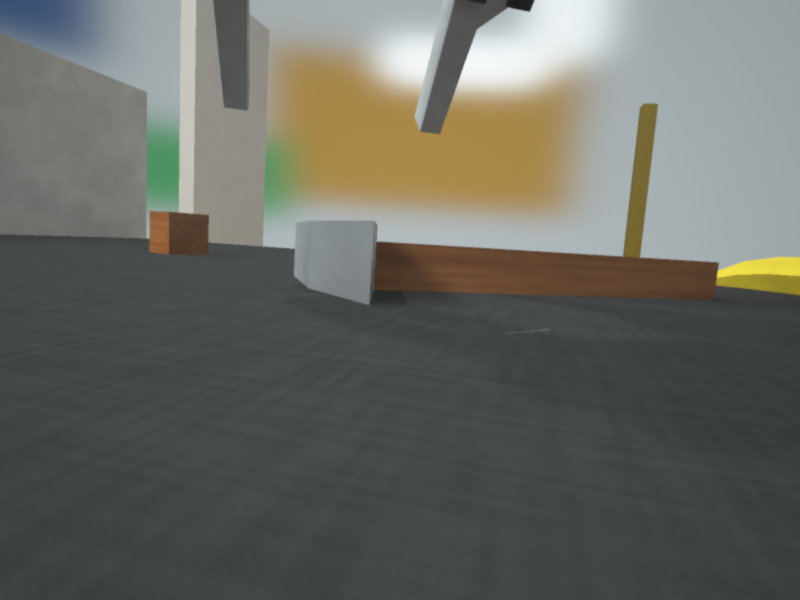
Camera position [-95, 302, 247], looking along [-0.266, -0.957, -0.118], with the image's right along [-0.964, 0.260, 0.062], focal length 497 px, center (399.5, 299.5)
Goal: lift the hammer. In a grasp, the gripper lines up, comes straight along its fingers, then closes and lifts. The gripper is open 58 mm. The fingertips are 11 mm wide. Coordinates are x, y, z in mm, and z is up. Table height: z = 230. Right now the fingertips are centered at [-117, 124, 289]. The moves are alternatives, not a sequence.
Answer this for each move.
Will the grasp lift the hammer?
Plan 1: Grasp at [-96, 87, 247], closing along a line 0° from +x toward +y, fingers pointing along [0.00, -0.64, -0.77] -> No
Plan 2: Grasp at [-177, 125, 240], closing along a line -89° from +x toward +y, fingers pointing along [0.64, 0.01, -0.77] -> Yes
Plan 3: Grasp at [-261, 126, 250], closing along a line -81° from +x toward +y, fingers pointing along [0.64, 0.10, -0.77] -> No
